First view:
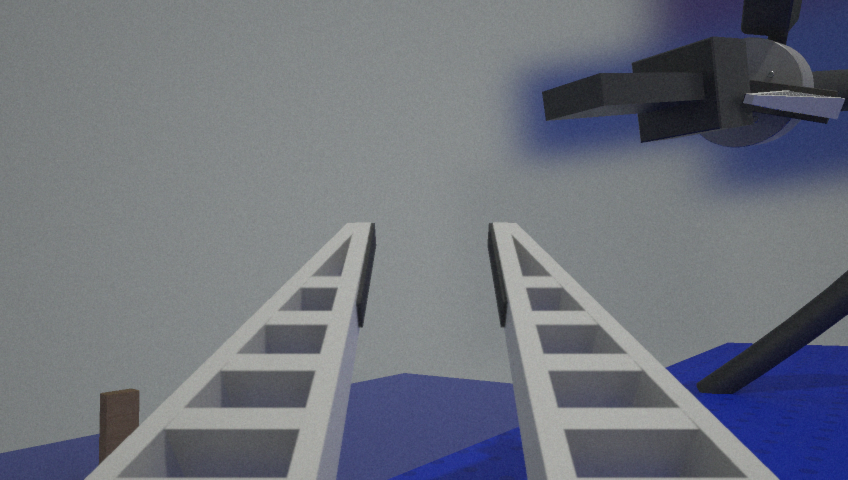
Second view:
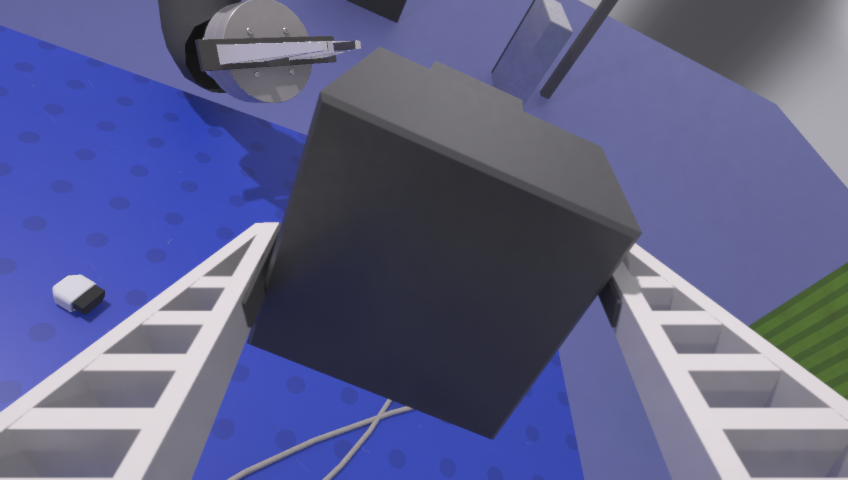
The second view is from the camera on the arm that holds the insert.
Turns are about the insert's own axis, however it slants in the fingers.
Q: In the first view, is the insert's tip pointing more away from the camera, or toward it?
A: Toward

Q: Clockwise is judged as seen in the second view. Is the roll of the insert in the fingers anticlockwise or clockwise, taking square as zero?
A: Clockwise
